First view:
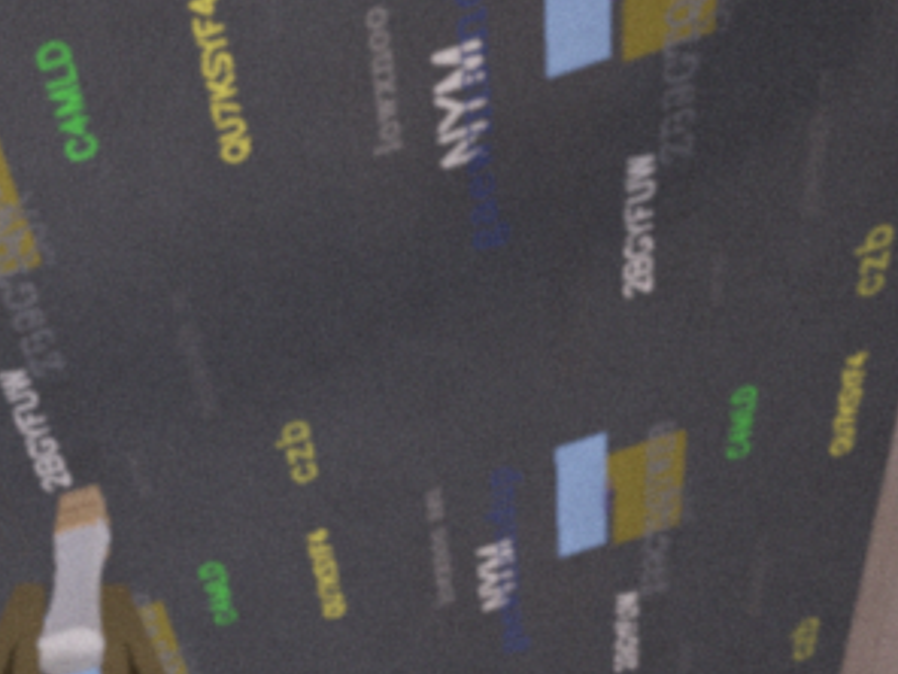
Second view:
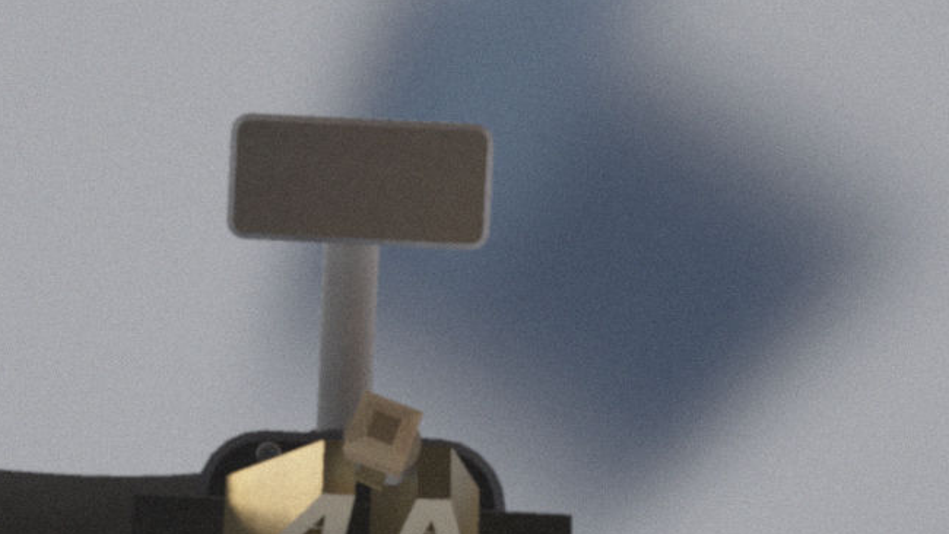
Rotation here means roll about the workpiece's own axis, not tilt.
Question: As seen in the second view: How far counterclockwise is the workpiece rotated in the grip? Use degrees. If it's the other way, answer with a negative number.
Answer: -19
